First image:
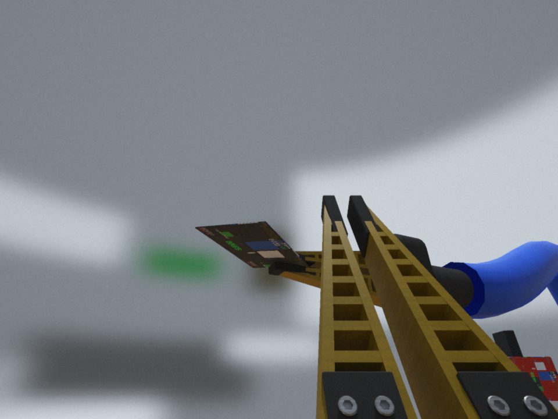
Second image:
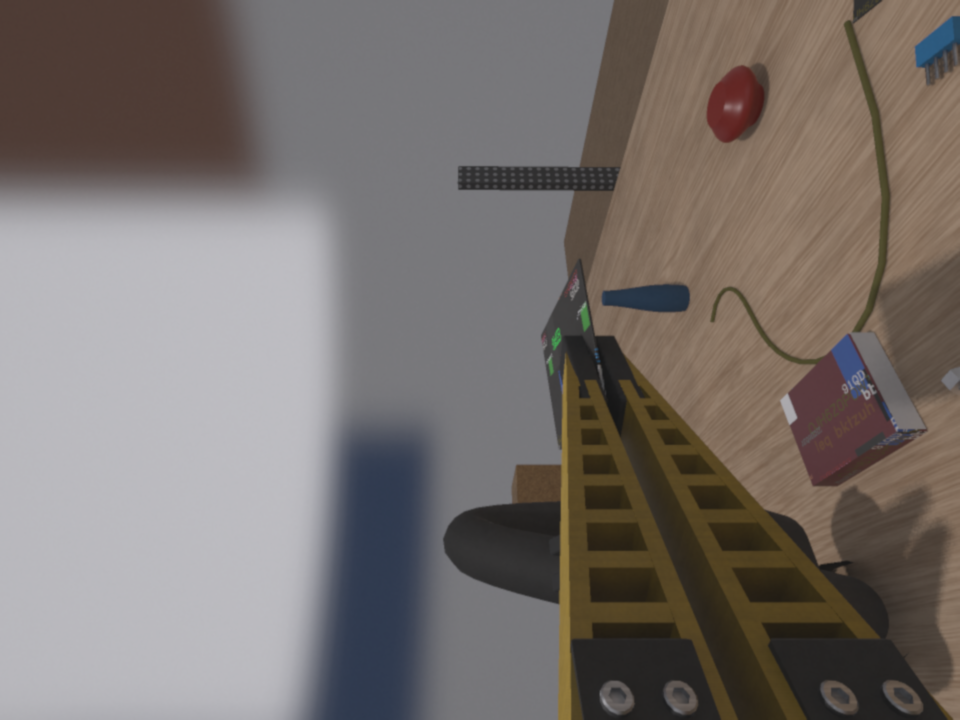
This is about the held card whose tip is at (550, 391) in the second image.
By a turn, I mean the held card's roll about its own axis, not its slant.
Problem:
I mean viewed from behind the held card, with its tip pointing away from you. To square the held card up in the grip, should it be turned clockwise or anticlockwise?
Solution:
Clockwise
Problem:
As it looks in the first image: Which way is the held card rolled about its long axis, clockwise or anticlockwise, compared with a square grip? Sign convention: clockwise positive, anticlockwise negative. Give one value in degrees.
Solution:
+7
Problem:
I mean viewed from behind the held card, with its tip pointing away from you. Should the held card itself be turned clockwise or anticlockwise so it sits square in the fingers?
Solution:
Clockwise
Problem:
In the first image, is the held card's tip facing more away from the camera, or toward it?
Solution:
Toward
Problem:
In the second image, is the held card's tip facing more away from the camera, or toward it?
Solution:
Away
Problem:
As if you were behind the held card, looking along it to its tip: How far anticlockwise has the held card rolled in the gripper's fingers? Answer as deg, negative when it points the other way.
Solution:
+7
